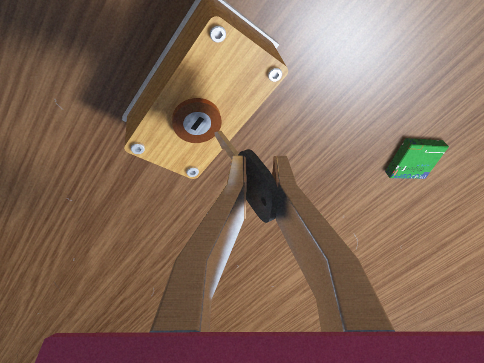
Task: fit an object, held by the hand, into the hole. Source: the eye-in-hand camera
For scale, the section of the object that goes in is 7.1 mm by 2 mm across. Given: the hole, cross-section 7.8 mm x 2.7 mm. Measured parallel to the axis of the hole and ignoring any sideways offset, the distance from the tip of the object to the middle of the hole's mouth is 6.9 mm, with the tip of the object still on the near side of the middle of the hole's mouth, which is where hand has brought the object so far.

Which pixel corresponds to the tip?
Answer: (216, 133)
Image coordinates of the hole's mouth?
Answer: (197, 123)
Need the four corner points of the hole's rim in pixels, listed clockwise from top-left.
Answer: (199, 116), (204, 118), (195, 130), (190, 128)
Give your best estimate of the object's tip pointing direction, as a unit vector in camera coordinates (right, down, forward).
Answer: [-0.48, -0.66, 0.57]
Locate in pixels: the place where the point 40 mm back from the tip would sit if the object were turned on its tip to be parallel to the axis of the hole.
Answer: (230, 195)
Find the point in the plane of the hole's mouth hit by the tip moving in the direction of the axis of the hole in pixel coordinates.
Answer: (214, 124)
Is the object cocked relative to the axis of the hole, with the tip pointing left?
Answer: yes
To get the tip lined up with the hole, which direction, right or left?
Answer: left
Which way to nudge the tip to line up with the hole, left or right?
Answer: left
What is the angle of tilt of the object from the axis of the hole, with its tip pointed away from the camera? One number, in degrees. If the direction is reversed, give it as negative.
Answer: -5.9
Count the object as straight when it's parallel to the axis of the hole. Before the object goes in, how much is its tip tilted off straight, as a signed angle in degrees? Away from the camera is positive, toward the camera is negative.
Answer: -5.9°
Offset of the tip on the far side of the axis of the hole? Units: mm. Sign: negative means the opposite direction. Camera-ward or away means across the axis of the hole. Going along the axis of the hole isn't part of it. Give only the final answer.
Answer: 2.3
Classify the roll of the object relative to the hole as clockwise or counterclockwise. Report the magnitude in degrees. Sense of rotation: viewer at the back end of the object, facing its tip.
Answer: counterclockwise, 38.4°
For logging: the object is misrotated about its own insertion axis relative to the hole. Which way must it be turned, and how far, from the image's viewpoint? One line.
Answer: clockwise 38.4 degrees
